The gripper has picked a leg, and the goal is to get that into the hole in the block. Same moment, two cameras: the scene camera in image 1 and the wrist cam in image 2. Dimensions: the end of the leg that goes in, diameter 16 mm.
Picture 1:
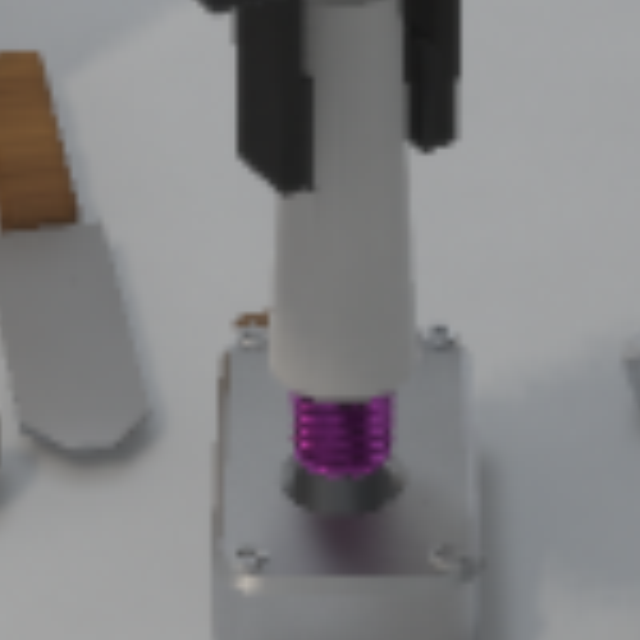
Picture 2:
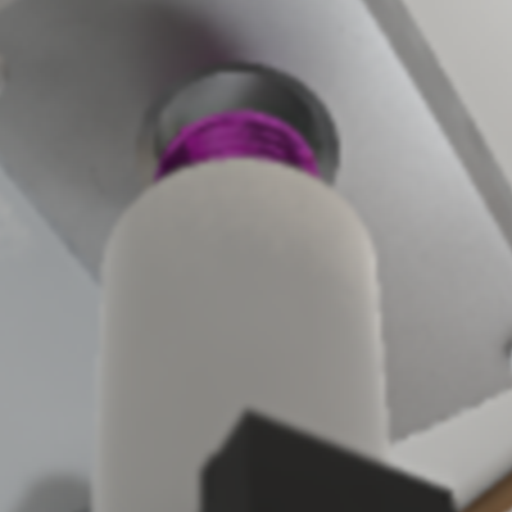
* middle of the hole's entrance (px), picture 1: (342, 477)
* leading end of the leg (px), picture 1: (342, 449)
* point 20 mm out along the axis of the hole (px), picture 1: (342, 372)
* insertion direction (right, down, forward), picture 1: [0.03, 0.75, 0.66]
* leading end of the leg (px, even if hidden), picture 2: (237, 181)
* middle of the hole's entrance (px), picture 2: (237, 155)
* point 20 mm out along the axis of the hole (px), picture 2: (239, 263)
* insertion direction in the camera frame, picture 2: [0.00, -0.61, 0.80]
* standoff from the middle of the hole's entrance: 5.3 mm
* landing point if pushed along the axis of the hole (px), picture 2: (237, 155)
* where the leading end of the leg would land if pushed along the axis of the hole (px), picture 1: (342, 477)
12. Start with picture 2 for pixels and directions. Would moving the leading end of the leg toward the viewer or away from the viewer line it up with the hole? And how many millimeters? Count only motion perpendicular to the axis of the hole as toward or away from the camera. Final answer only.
0.0 mm
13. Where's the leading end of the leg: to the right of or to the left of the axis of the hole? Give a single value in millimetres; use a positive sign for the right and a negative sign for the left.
0.0
